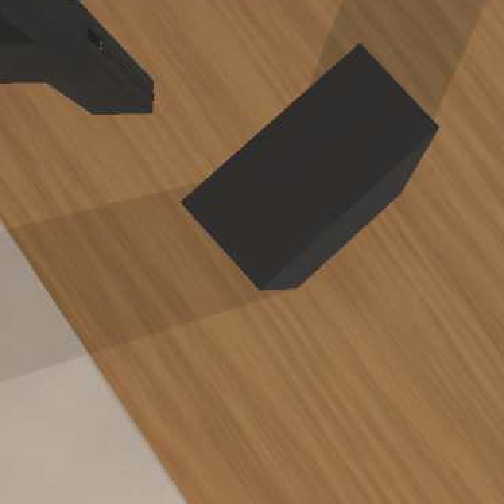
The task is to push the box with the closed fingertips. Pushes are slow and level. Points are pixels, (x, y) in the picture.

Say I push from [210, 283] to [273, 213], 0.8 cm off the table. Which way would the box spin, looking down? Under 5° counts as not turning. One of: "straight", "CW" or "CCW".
CW
